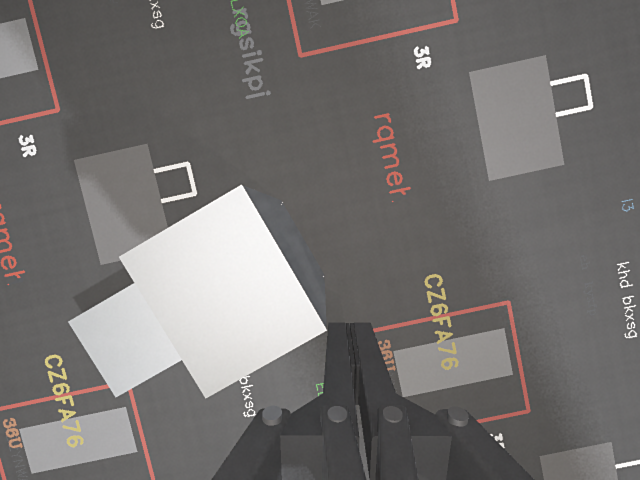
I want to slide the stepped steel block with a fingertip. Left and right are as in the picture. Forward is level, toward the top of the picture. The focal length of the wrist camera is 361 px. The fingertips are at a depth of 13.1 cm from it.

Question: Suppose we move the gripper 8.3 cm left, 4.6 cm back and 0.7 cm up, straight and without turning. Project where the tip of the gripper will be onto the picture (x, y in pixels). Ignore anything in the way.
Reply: (115, 473)

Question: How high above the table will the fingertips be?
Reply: 1.9 cm

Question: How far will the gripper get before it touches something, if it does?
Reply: All the way
